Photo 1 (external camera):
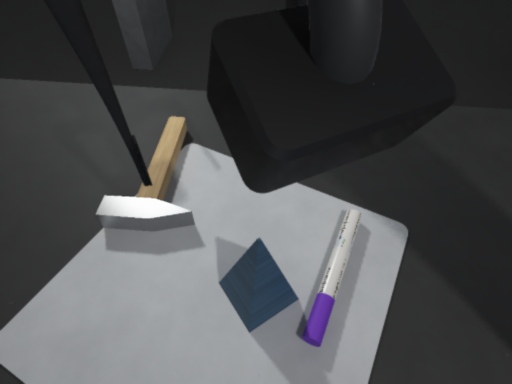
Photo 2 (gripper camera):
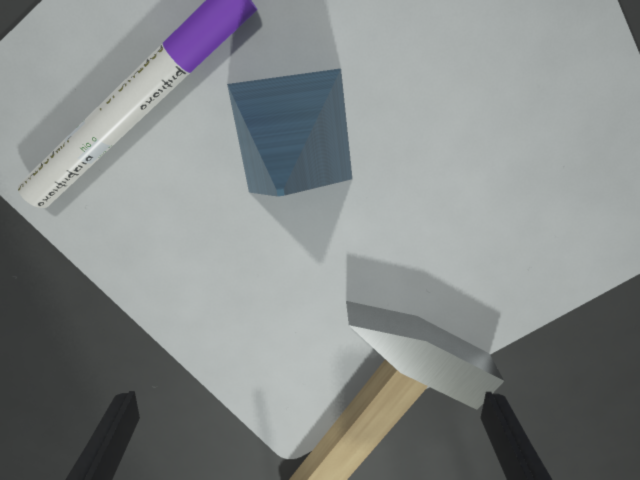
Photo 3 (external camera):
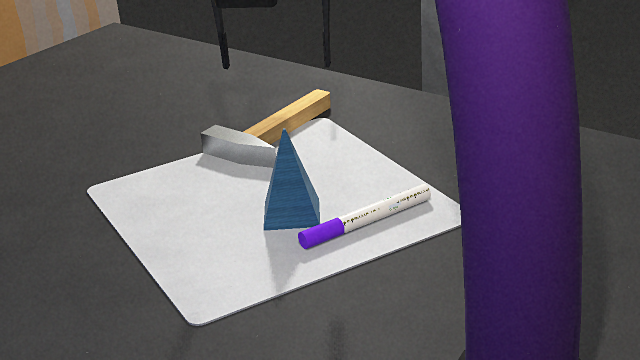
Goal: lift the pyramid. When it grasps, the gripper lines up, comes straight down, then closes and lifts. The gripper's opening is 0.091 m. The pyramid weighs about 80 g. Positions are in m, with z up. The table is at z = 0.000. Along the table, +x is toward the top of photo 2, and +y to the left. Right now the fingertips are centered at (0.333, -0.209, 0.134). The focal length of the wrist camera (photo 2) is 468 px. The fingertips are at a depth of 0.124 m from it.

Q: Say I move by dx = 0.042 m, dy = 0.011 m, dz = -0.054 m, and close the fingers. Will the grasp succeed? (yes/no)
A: yes

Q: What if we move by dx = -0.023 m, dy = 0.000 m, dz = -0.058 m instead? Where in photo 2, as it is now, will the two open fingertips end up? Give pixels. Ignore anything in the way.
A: (197, 342) and (426, 342)
